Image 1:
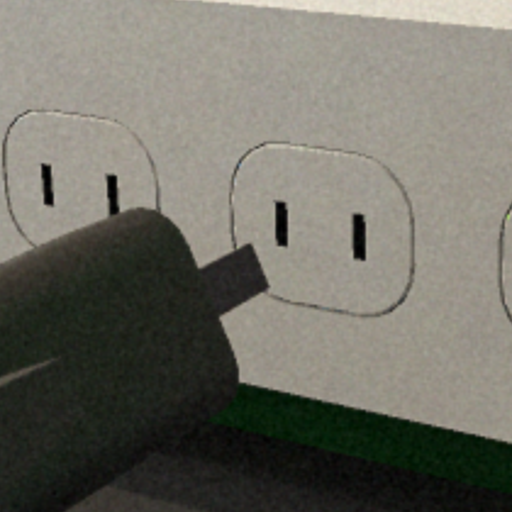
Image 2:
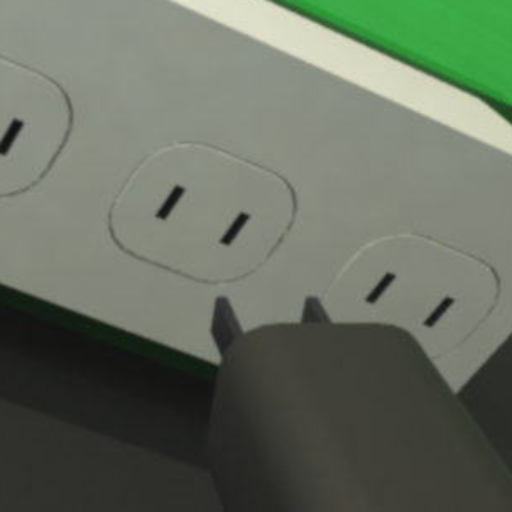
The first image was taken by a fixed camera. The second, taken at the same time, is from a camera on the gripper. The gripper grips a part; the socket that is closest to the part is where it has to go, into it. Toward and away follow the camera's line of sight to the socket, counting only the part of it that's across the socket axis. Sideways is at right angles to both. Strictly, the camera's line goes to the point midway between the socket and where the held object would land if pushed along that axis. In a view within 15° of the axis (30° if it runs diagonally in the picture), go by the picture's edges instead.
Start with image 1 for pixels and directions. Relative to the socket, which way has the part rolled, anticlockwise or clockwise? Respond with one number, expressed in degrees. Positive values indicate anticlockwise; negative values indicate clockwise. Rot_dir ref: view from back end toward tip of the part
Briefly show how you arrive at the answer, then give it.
Across its tip, its midline runs from (212, 255) to (231, 300)
Matched to the socket, that would run from (220, 255) to (222, 300)
So it's rolled about 25° anticlockwise
Answer: +25
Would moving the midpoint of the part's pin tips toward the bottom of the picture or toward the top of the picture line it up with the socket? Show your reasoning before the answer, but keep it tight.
Tip at (221, 278), socket at (319, 230)
Gap along the axis ≈ 25.6 mm
Pushed straight in, it lands at (322, 222)
Its miss has a component of 6.2 px toward the top of the picture
Scale that way ≈ 7.09 px/mm
Offset = 6.2 / 7.09 = 0.9 mm
Answer: Down
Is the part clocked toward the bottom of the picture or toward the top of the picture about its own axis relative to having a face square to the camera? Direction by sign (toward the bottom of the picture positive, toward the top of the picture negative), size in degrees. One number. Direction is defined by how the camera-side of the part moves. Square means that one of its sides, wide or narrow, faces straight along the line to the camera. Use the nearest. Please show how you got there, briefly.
Across its tip, its midline runs from (212, 255) to (231, 300)
Square to the camera, that would run from (210, 256) to (233, 299)
So it's rolled about 7° toward the bottom of the picture
Answer: +7
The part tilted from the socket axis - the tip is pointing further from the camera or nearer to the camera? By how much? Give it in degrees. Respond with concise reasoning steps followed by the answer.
If it were straight, the part would be seen about 39° from end-on
It's seen about 40° from end-on
Its back end leans 40 - 39 = 1° further from the camera, so its tip points nearer to the camera
Answer: Nearer, 1 deg
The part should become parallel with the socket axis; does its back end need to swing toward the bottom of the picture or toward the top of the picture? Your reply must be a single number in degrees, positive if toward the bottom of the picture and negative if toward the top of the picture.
0
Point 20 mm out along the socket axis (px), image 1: (242, 273)
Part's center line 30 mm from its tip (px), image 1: (76, 356)
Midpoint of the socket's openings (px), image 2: (202, 216)
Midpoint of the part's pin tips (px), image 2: (262, 312)
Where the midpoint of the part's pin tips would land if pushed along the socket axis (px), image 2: (209, 210)
